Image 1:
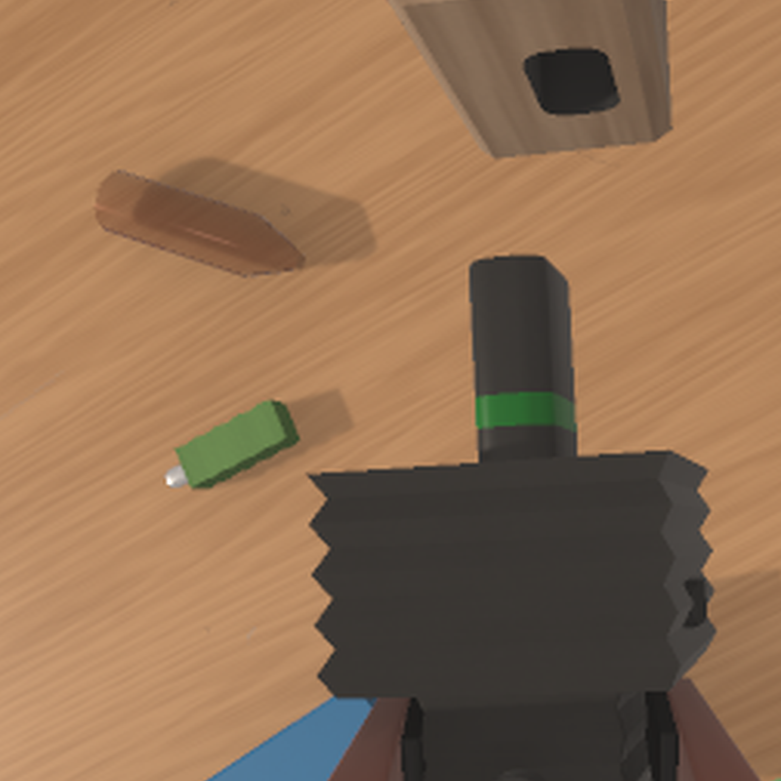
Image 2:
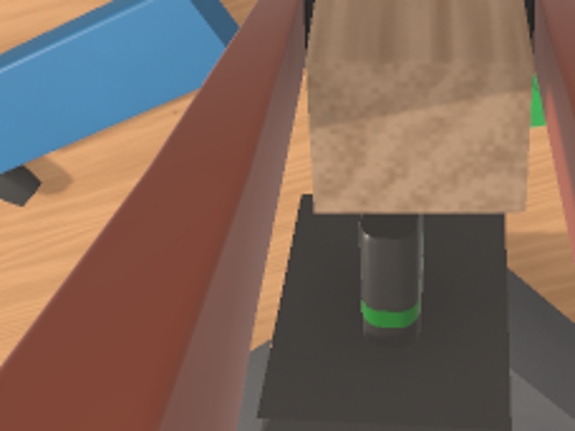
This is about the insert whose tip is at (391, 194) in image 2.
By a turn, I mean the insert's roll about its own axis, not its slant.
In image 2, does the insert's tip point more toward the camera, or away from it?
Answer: toward
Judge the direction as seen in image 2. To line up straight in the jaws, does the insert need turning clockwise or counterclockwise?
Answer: counterclockwise
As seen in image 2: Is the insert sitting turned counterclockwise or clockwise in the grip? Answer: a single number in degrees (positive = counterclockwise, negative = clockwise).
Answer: -13
